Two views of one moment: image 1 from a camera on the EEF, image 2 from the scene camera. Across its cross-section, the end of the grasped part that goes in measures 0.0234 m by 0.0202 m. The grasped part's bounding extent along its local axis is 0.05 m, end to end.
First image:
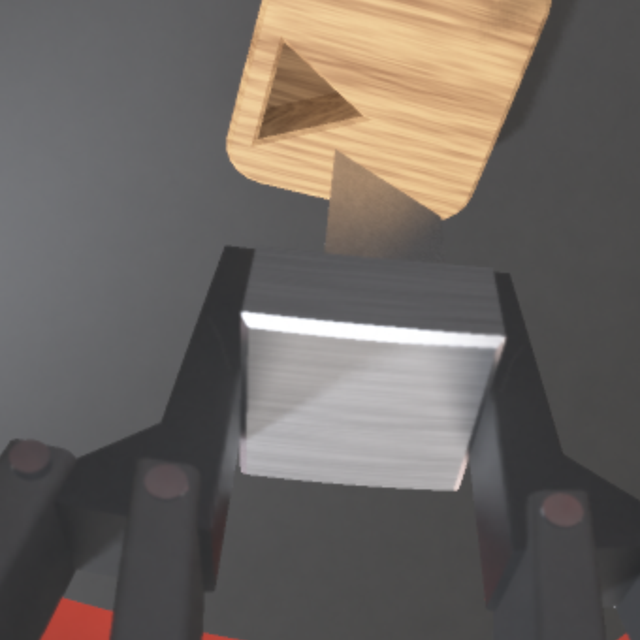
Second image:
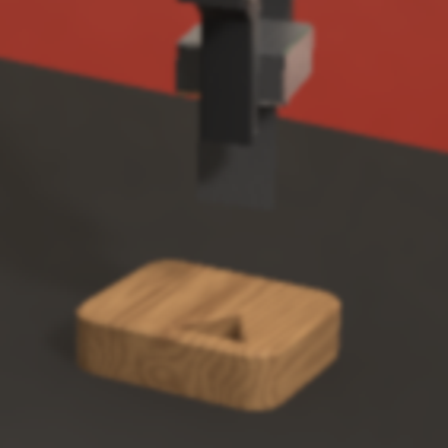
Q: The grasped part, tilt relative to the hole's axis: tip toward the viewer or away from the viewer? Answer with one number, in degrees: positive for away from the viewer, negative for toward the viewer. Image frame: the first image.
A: 1

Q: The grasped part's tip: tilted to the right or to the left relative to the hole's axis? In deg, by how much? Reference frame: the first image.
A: 3° right

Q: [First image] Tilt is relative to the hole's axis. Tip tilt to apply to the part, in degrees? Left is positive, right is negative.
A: +3°

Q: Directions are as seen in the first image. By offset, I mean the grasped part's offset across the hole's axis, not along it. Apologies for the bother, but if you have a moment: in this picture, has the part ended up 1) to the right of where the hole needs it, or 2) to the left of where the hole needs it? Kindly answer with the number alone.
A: 1

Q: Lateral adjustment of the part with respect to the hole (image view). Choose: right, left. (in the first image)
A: Left

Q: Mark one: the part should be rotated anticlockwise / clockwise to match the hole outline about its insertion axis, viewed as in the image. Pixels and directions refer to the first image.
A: clockwise

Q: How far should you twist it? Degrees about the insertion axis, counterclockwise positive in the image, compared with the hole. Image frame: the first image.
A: -10

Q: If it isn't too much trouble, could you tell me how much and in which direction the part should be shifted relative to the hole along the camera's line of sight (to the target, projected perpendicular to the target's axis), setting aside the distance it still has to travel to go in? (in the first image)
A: 3 mm toward the camera

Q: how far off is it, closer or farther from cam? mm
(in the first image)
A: farther, 3 mm
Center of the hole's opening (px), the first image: [301, 102]
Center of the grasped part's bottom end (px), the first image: [366, 208]
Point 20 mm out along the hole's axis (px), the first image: [296, 148]
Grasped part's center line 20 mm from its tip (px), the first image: [364, 278]
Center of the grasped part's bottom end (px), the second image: [241, 197]
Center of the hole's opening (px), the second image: [217, 326]
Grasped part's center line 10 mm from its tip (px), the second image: [242, 165]
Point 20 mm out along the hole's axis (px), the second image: [220, 262]
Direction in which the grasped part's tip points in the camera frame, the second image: [-0.04, 0.88, 0.46]
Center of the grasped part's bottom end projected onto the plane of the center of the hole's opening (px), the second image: [236, 311]
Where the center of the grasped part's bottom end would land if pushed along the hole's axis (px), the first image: [361, 115]

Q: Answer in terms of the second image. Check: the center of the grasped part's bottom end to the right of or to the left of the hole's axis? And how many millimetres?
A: 5 mm right

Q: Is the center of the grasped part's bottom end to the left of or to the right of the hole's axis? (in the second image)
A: Right

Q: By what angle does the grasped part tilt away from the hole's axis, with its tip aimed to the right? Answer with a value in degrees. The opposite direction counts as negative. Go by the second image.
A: 1
